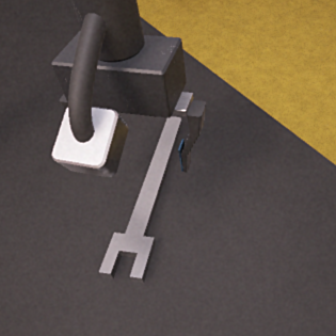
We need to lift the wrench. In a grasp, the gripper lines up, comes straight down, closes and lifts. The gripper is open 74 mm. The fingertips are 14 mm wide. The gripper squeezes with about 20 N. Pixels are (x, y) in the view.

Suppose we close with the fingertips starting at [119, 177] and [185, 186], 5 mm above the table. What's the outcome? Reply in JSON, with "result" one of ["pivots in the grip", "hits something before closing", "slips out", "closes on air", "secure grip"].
{"result": "secure grip"}
